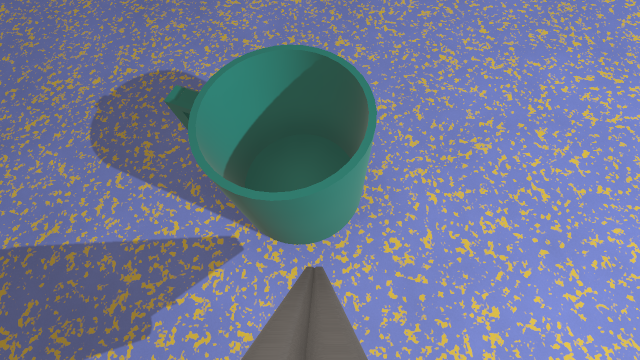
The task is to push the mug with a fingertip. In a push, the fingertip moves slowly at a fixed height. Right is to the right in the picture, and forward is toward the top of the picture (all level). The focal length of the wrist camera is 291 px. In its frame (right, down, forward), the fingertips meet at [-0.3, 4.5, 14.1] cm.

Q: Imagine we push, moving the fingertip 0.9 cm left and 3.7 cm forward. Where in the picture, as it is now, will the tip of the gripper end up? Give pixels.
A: [297, 200]

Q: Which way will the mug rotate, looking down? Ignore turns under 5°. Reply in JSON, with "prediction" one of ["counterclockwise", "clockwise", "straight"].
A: {"prediction": "straight"}
